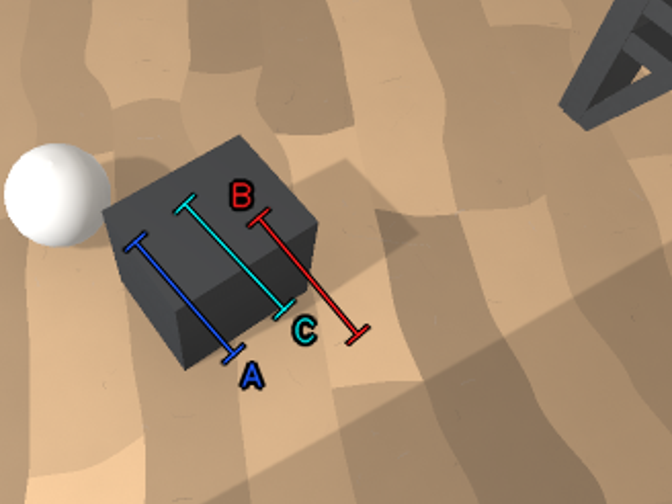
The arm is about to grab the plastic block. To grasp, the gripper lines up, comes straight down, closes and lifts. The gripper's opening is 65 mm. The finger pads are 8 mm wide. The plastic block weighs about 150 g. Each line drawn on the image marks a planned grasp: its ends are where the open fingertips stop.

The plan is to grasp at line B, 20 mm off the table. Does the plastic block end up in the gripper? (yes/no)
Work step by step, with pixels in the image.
Open fingertips: [258, 217] and [357, 335]
Way in: a finger hits the plastic block at [265, 162].
Answer: no
